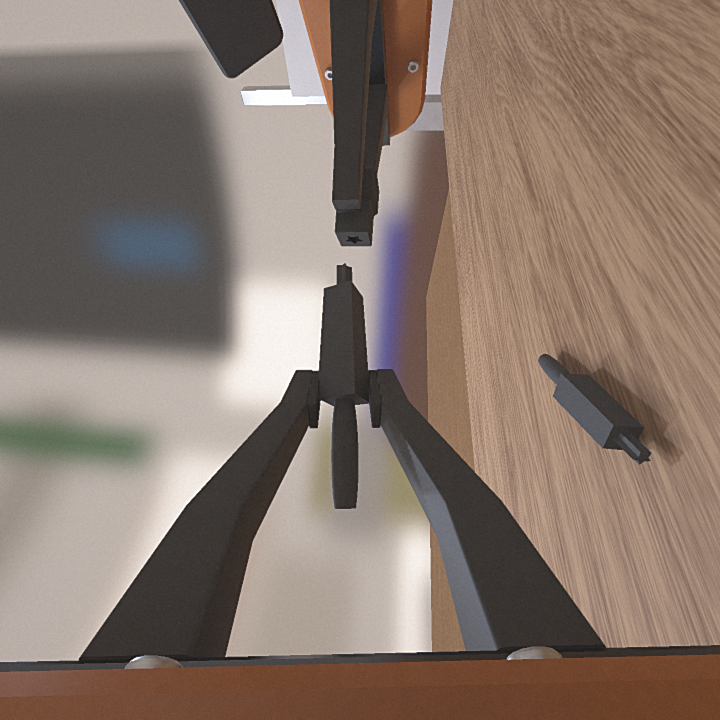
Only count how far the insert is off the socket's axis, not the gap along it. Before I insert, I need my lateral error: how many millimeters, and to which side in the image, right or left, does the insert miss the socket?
3.0 mm, left

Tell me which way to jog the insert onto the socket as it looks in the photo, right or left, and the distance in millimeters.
Right, 3.0 millimeters

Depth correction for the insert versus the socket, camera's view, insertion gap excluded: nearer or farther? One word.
farther

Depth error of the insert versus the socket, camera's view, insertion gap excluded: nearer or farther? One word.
nearer

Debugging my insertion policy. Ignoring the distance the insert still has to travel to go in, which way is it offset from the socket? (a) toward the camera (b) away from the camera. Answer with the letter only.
a

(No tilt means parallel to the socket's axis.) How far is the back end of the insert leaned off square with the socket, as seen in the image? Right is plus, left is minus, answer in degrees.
4°

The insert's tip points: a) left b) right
a

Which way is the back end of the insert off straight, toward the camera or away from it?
Toward the camera, by 19°.

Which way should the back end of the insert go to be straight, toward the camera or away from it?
Away from the camera, by 19°.

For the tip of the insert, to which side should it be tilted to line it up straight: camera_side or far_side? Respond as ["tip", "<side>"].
["tip", "camera_side"]
